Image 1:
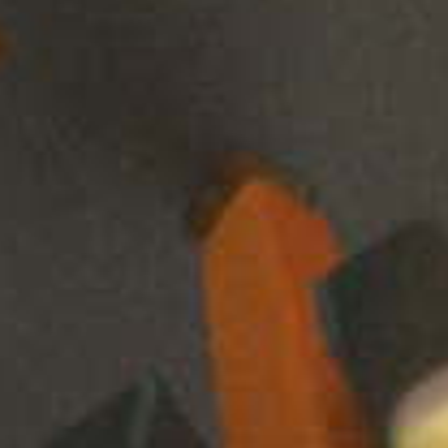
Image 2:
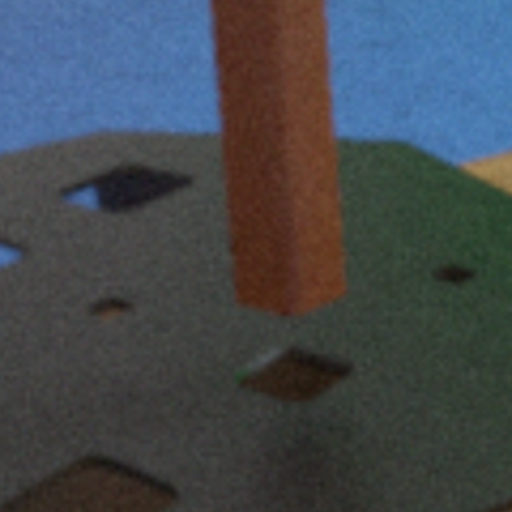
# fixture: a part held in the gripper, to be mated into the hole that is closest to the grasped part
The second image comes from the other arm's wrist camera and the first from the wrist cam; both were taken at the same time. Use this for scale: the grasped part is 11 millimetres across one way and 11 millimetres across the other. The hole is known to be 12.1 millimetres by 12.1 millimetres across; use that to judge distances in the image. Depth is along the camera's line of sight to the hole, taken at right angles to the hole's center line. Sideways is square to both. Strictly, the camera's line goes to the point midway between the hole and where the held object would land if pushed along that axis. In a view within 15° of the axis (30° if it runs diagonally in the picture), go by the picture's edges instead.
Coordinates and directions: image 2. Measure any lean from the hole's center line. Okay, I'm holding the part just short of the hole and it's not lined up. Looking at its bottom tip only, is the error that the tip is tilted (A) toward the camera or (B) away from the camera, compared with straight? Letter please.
A
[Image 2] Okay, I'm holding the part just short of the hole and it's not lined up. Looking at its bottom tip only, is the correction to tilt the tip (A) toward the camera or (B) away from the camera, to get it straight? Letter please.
B
